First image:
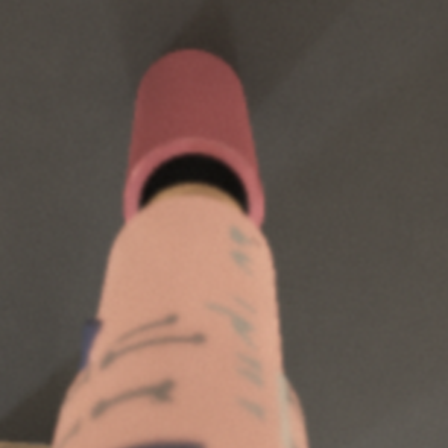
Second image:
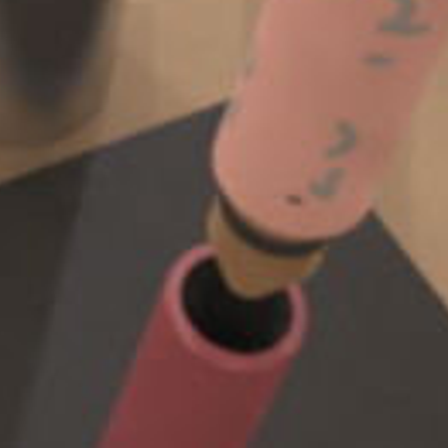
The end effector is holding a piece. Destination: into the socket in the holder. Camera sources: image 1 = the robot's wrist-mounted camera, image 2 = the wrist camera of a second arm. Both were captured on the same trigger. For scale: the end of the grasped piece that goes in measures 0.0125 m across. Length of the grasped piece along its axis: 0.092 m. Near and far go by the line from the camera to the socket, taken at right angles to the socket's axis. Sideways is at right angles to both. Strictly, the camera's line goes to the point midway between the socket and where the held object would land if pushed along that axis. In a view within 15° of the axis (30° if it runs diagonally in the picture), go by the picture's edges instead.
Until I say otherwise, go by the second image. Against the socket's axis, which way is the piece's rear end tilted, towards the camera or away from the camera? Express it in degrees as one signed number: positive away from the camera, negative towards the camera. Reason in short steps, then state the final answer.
Leading end at [248, 276]
30 mm back along its center line: [325, 94]
If it were straight, that would be at [326, 105]
The difference has a component of 8.9 px away from the camera
At about 7.43 px/mm, that's 8.9 / 7.43 = 1.2 mm
Its rear end leans asin(1.2 / 30) = 2° that way, so its leading end points towards the camera
So: 2

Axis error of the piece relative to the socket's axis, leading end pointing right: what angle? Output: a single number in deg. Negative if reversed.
1

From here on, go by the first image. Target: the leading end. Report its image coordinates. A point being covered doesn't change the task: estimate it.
[194, 219]

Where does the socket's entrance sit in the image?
[194, 207]

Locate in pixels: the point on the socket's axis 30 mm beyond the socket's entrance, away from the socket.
[196, 288]

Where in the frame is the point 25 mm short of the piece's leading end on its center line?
[189, 297]

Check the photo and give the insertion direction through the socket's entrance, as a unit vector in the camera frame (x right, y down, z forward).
[-0.06, -0.38, 0.92]

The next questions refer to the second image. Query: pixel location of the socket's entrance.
[237, 302]

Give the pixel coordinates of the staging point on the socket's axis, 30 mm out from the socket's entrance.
[312, 137]

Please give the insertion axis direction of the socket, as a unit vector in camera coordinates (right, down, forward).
[-0.21, 0.71, 0.67]

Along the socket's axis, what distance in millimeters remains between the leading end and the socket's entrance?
5.0 mm

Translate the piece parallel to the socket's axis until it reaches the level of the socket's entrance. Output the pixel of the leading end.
[237, 302]

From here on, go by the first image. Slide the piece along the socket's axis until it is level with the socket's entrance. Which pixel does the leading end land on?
[193, 207]
